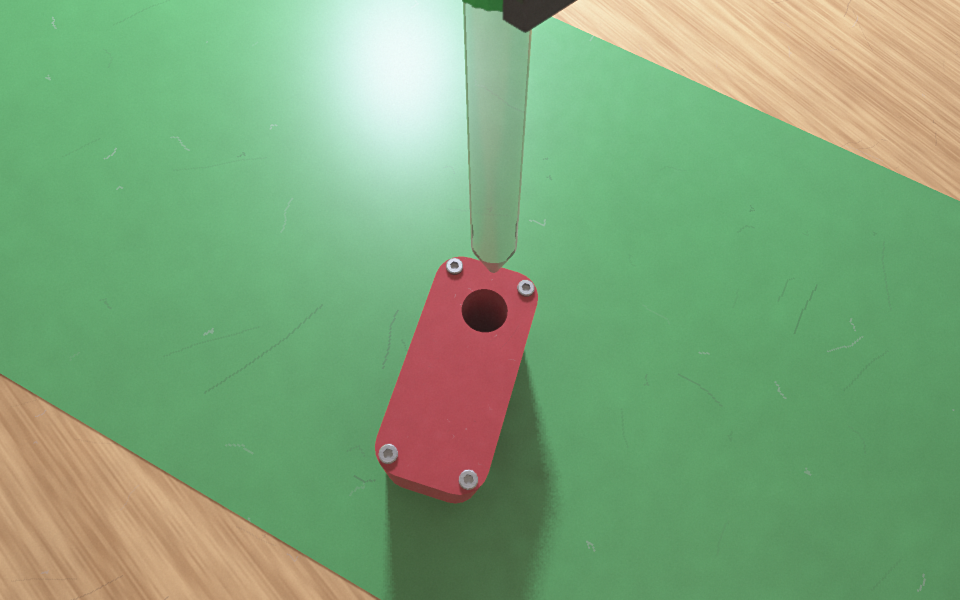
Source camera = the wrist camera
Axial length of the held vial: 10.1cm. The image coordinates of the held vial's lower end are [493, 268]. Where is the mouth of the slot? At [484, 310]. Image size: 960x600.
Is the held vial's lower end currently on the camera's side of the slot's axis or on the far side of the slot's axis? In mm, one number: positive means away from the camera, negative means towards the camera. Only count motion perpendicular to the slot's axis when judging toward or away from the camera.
-0.2
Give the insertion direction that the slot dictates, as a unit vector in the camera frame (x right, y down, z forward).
[-0.07, 0.36, 0.93]
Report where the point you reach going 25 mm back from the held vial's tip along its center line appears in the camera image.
[494, 212]
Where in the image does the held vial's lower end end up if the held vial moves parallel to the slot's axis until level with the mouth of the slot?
[484, 310]
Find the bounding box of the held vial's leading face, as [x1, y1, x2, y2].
[488, 263, 498, 272]
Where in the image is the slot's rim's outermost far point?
[489, 289]
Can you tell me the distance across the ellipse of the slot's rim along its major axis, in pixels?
46
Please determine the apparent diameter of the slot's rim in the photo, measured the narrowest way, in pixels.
43
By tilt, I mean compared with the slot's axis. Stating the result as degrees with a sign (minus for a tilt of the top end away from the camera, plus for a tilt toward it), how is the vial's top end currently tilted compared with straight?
-10°
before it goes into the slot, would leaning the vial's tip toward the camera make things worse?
yes
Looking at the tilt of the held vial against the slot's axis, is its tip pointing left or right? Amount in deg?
6° right
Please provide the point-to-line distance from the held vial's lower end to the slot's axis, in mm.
0.2
